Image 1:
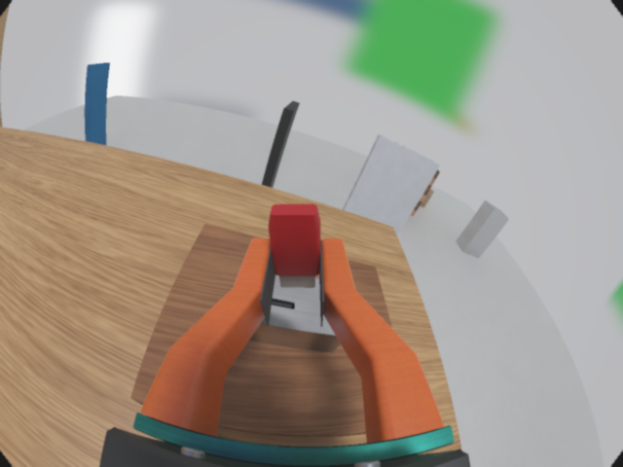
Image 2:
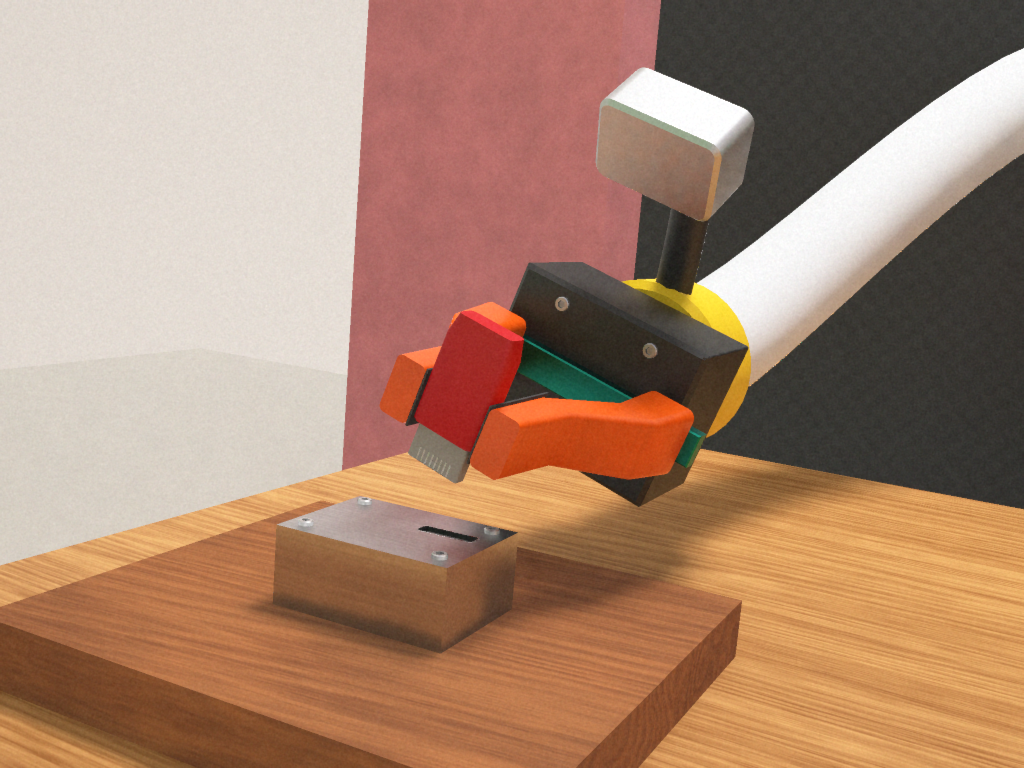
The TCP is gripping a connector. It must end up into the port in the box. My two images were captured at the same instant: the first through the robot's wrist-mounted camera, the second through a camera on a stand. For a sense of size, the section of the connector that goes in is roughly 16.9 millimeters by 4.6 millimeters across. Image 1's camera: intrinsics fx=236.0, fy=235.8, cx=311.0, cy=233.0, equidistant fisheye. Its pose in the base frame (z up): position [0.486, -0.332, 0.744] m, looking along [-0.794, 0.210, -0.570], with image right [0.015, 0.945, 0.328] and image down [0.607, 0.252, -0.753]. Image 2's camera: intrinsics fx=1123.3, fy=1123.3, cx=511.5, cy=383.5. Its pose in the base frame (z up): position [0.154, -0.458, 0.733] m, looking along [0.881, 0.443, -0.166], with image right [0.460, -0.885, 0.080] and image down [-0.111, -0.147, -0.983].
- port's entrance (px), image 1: (279, 303)
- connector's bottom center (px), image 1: (298, 284)
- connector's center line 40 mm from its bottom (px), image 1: (294, 215)
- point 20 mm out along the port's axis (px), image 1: (289, 280)
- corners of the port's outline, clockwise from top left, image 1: (264, 296), (294, 302), (294, 309), (263, 303)
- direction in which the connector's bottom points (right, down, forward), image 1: [0.00, 0.79, 0.61]
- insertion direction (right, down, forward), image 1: [-0.33, 0.75, 0.57]
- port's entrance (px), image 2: (447, 533)
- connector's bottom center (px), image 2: (435, 467)
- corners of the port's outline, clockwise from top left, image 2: (416, 529), (425, 525), (479, 538), (470, 542)
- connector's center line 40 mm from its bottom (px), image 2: (488, 335)
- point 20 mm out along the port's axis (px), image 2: (452, 462)
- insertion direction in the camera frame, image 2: [-0.08, 0.98, 0.17]
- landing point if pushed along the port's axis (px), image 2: (430, 530)
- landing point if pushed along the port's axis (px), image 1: (288, 304)
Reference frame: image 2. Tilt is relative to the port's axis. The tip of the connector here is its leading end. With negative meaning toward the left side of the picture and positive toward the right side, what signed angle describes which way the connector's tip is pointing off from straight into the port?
-16.6°
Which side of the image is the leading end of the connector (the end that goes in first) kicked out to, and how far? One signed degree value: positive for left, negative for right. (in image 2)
16.6°
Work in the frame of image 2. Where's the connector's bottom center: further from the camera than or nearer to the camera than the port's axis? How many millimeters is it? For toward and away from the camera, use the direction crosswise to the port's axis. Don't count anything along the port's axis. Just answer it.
further, 2.1 mm
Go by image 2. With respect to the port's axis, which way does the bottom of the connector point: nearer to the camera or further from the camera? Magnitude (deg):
further, 9.7°
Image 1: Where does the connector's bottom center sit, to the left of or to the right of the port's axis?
right
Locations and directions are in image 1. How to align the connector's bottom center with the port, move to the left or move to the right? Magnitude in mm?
left, 4.8 mm
